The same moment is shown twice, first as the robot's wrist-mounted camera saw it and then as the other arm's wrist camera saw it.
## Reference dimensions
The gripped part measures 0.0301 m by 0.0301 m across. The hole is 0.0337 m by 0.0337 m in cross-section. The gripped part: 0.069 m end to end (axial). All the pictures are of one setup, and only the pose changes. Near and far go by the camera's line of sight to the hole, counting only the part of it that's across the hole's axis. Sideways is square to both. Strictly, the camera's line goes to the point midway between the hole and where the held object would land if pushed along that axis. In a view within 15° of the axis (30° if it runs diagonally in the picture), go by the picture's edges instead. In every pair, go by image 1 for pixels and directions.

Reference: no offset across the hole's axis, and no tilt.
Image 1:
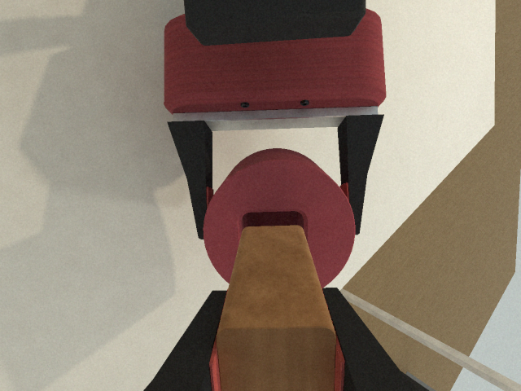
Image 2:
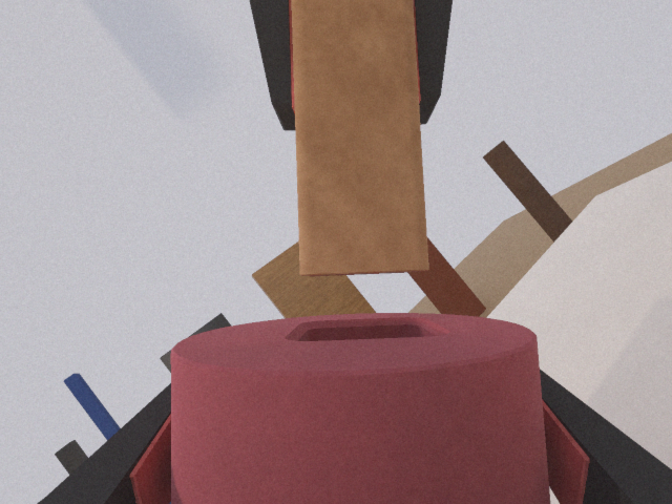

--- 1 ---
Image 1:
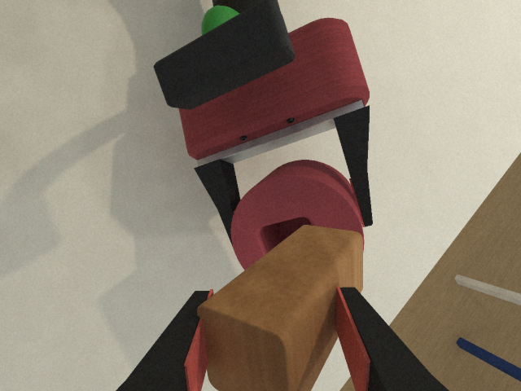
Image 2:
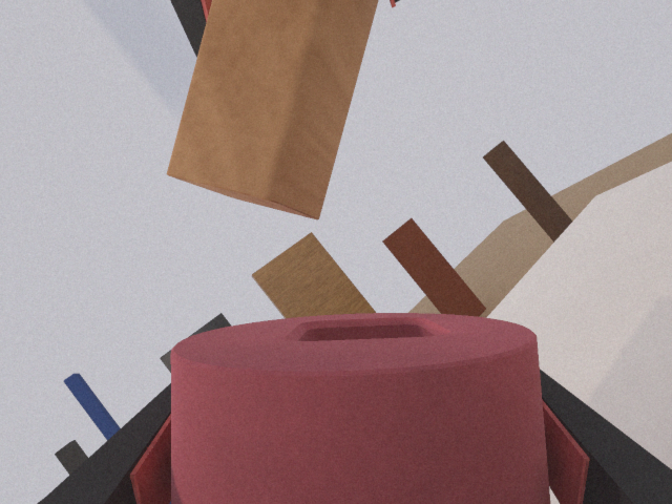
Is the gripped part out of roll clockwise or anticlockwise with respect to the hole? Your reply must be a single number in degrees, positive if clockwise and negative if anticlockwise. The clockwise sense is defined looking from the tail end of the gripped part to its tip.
15
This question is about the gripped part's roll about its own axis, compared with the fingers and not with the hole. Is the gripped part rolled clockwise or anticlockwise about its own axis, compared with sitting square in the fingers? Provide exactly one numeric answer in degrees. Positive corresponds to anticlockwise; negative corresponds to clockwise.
4
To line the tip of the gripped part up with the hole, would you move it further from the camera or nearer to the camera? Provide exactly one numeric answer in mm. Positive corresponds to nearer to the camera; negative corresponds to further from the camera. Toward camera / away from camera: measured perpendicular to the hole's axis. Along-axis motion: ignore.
-18.5
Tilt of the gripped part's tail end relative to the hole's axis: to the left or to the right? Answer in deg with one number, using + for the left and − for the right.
18
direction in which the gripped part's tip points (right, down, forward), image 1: [0.54, -0.25, 0.80]

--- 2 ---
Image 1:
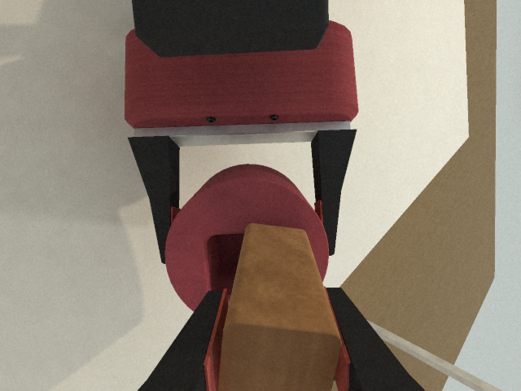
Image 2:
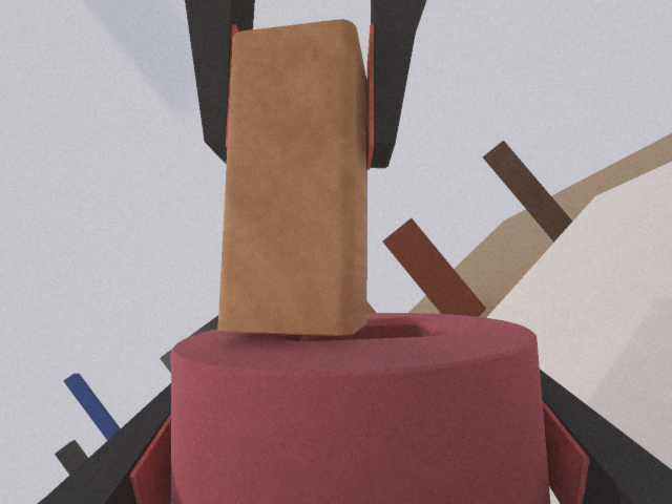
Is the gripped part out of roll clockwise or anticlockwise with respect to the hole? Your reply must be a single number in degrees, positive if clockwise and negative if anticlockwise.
9
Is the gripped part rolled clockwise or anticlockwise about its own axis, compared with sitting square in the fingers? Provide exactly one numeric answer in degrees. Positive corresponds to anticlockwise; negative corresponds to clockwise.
-9
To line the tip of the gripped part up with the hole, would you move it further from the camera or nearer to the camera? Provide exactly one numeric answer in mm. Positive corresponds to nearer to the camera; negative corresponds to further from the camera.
-6.8
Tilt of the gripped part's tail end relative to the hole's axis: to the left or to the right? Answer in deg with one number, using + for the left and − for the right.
3
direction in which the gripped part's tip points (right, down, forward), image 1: [0.01, -0.25, 0.97]

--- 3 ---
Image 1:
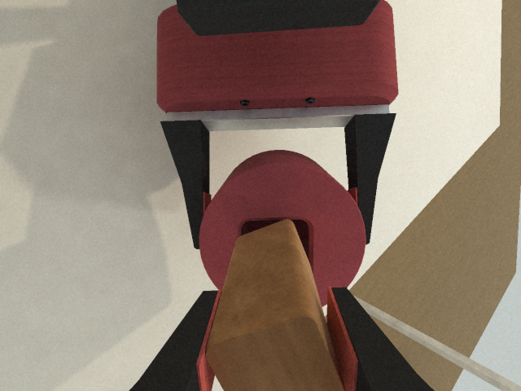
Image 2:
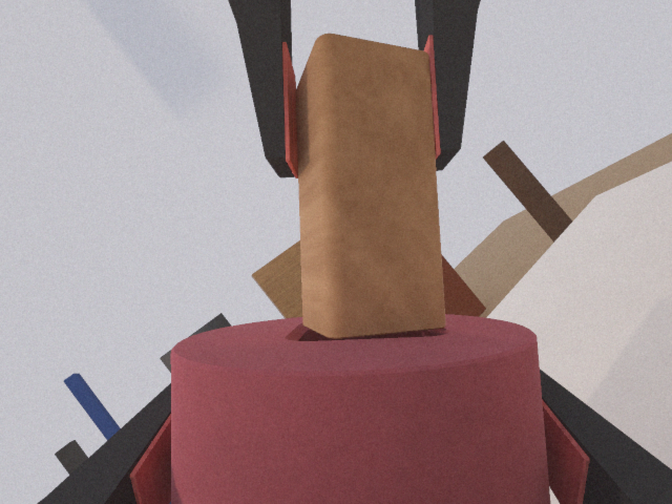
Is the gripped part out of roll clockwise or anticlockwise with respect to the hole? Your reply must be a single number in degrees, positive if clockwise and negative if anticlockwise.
-20
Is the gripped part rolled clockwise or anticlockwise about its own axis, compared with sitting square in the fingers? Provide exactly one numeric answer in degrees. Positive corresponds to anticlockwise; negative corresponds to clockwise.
20
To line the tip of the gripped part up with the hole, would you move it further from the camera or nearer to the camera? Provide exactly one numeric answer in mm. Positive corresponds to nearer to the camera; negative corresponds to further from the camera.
0.3
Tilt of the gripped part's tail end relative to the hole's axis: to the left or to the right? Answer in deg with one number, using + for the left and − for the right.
0
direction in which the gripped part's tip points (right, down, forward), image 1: [0.01, -0.25, 0.97]

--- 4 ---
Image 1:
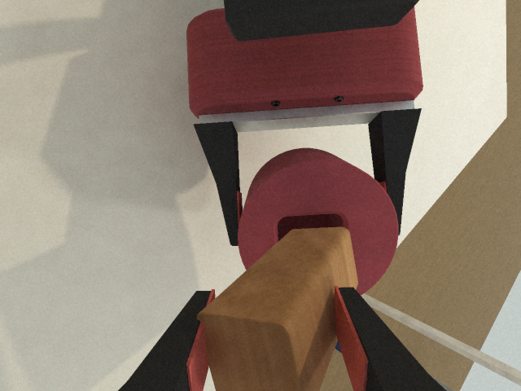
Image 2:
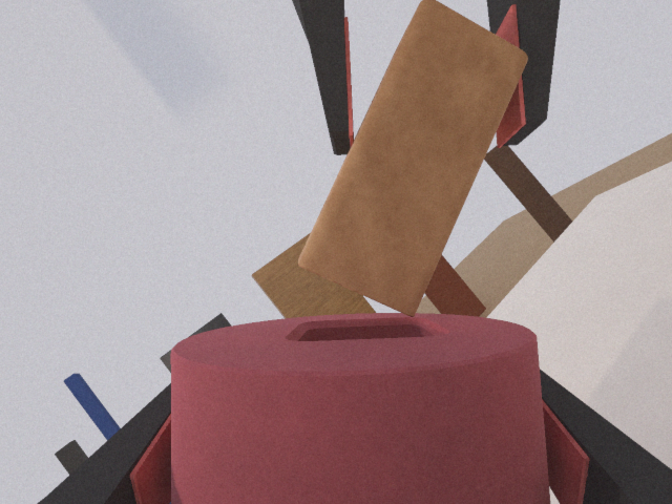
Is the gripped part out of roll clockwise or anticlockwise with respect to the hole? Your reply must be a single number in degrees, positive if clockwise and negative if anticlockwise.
-9
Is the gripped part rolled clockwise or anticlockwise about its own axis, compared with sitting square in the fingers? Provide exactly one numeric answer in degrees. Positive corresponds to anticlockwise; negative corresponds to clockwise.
11
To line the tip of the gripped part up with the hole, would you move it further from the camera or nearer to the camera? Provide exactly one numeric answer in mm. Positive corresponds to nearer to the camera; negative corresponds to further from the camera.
1.5
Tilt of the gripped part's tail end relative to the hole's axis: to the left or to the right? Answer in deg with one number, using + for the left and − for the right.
25
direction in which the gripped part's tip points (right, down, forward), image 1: [0.46, -0.24, 0.86]

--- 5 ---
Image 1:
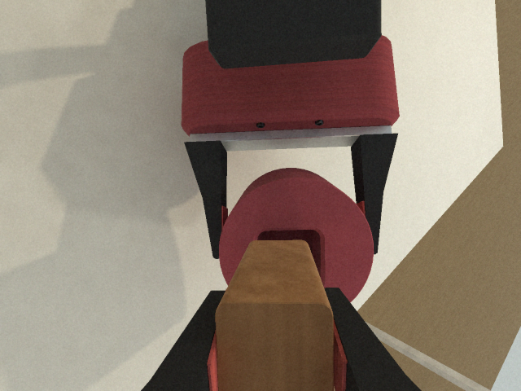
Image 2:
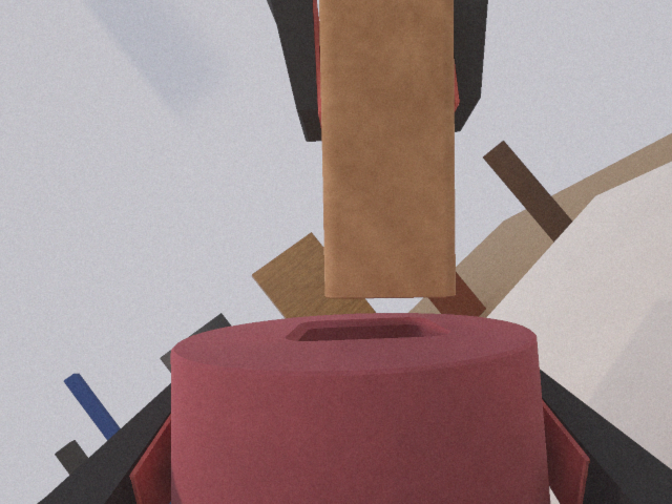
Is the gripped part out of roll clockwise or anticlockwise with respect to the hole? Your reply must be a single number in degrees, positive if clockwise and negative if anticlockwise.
1
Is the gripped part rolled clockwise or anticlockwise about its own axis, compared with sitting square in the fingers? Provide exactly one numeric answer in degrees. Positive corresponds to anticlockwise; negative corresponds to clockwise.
-1
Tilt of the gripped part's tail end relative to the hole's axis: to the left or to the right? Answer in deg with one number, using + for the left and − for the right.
1
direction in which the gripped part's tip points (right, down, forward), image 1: [0.06, -0.07, 1.00]
